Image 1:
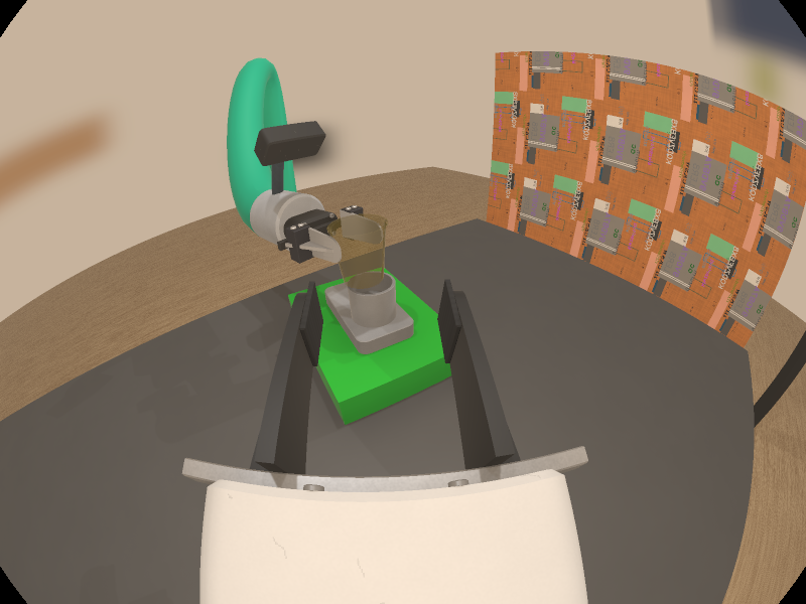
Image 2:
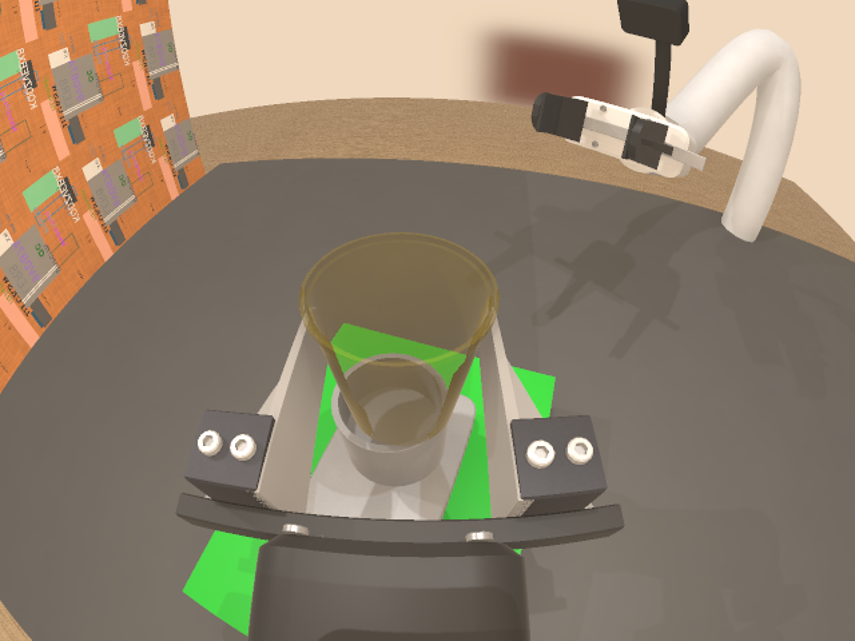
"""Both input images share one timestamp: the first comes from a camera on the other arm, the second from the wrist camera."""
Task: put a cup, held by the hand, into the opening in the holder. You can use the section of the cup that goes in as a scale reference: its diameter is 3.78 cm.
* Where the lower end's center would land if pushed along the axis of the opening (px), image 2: [402, 407]
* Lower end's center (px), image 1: [363, 277]
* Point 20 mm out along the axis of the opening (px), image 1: [369, 263]
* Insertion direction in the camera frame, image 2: [0.00, 0.70, 0.71]
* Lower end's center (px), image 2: [401, 399]
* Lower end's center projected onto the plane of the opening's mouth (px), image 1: [364, 283]
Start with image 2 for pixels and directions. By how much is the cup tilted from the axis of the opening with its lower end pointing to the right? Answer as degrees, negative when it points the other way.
-2
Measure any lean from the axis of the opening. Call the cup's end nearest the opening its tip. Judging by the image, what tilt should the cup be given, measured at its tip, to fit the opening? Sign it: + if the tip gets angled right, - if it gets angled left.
2°
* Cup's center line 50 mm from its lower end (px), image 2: [399, 296]
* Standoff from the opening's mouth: 5.9 mm
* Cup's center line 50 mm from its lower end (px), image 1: [357, 228]
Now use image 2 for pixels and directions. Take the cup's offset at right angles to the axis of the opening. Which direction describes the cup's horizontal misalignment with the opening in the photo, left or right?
Right
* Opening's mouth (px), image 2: [389, 398]
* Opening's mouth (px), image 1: [371, 282]
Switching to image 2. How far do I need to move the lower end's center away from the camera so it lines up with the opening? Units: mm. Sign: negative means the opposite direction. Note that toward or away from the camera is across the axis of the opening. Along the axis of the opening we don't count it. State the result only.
5.0
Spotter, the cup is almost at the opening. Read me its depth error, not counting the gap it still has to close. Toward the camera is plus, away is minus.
+5.0 mm
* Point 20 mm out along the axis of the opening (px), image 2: [384, 366]
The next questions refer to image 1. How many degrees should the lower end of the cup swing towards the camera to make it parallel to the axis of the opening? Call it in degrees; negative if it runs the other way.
1
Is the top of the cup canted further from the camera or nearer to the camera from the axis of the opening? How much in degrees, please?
Nearer, 1°
